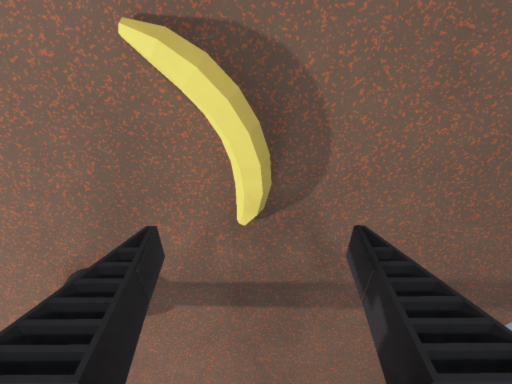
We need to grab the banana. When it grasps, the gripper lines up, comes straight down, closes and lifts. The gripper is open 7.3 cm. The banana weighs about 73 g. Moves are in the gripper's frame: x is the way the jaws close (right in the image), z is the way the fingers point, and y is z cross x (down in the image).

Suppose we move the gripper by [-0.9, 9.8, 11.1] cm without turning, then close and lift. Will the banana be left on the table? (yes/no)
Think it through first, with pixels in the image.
Open fingertips: [205, 229] and [286, 228]
Their height above the table: 0.8 cm
Way in: clear.
The fingers overlap it by 0.2 cm from their tips.
They meet a corner or a slope.
That's too steep for friction to hold.
Answer: yes
